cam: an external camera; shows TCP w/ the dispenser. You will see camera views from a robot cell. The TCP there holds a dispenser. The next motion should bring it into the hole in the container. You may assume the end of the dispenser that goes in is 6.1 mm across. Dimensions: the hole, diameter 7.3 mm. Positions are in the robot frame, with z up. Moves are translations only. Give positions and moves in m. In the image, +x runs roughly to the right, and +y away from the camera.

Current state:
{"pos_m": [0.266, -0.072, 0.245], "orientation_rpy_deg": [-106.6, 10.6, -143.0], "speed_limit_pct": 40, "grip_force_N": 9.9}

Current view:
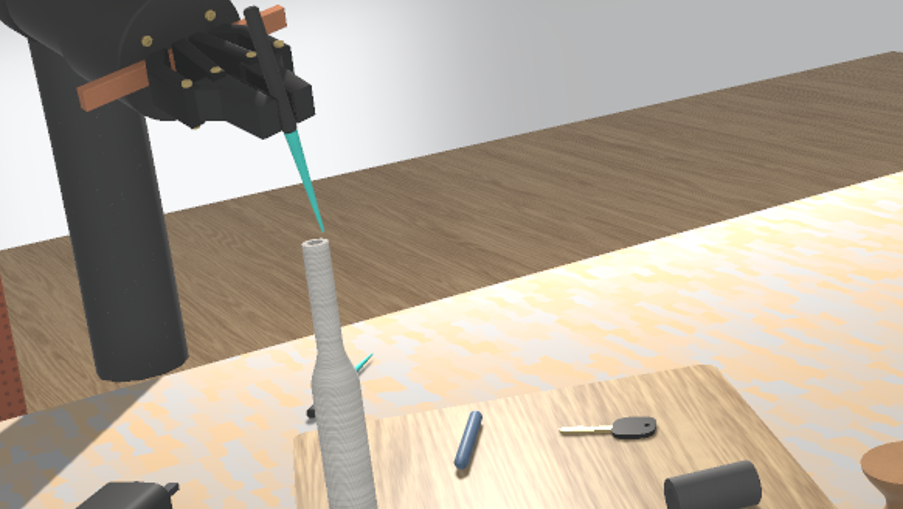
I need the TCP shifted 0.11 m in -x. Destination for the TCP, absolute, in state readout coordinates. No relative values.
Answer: [0.156, -0.072, 0.245]
